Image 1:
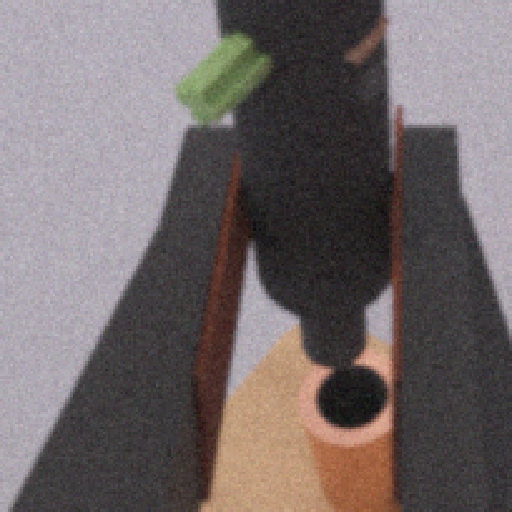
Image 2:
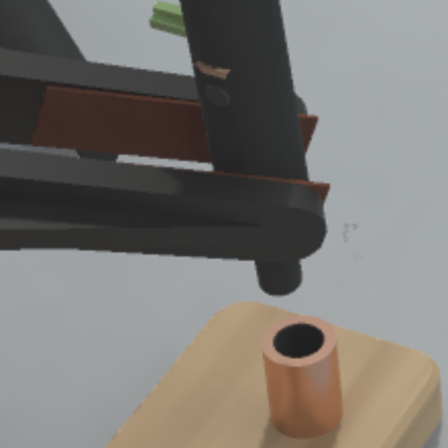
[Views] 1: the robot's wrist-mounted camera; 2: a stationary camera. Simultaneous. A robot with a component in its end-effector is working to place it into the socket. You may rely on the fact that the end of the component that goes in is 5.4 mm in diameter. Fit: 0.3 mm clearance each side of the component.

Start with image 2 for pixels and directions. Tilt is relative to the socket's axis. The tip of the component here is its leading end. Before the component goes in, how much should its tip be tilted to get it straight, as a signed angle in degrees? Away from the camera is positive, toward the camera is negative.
-5.0°
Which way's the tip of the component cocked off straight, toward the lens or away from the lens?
Away
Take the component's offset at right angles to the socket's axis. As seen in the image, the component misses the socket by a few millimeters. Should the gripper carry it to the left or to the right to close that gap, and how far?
To the right, 1 mm
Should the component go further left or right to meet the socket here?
right
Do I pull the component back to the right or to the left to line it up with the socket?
right
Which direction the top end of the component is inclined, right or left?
It is inclined to the left.
